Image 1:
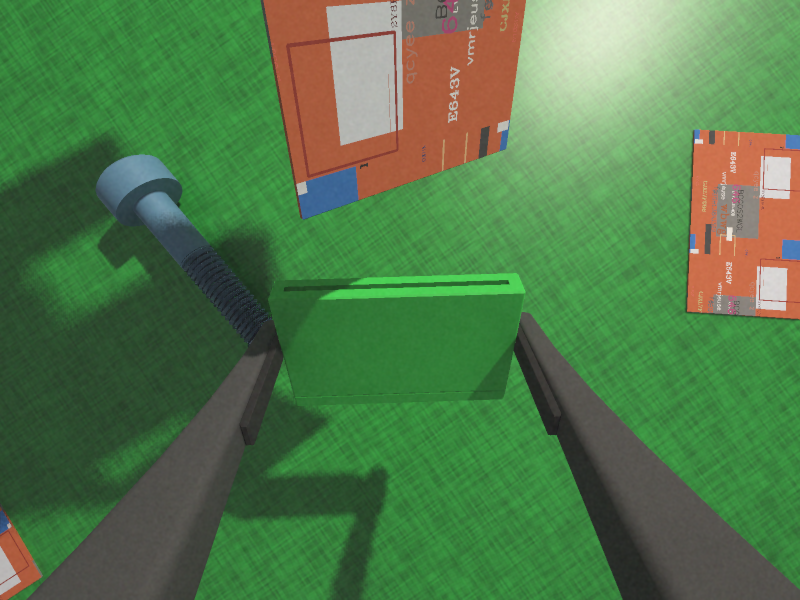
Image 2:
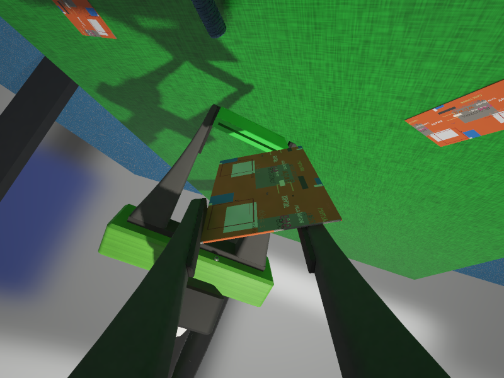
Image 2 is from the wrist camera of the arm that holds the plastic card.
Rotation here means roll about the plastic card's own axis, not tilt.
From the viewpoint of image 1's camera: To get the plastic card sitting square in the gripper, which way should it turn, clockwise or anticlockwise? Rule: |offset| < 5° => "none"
clockwise
